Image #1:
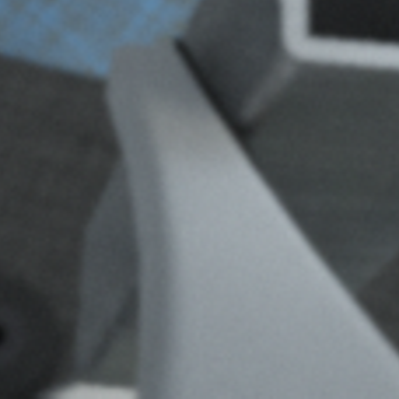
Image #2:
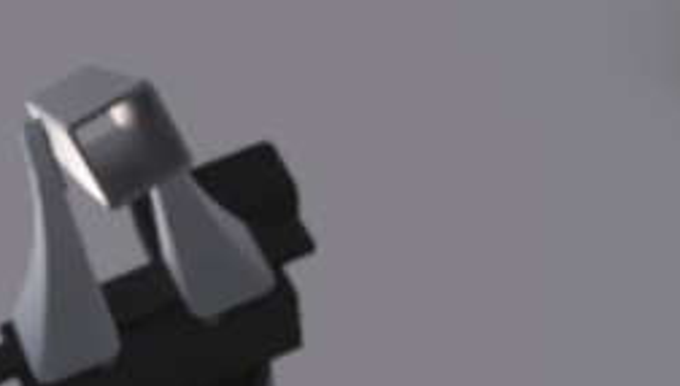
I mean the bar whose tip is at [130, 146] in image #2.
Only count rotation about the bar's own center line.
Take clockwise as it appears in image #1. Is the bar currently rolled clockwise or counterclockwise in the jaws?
clockwise
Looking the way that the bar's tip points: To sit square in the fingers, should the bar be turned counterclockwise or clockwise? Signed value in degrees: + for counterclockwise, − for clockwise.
8.4
